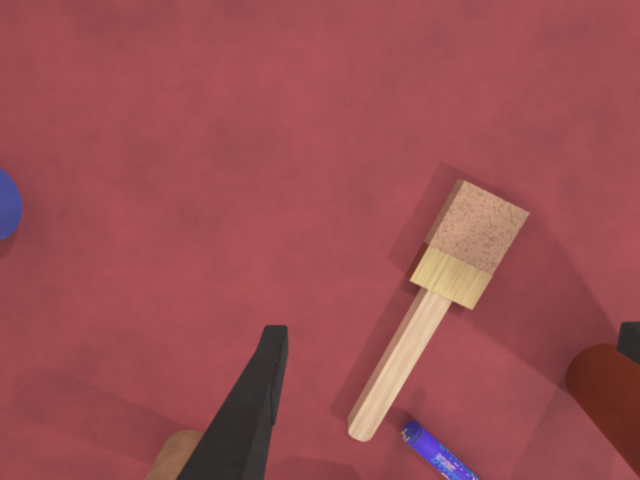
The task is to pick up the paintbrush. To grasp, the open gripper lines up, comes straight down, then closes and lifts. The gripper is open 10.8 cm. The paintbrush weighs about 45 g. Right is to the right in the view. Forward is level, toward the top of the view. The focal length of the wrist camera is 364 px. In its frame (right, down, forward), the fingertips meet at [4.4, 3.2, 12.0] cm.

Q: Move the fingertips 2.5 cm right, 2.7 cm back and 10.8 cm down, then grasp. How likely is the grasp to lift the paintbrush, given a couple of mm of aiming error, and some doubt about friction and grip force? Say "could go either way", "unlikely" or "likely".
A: unlikely

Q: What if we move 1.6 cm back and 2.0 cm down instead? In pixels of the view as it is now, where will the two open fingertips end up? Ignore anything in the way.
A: [293, 351] and [570, 349]

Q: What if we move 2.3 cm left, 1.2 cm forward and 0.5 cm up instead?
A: [210, 310] and [560, 306]

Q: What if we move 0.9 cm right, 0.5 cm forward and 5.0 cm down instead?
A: [317, 276] and [553, 274]
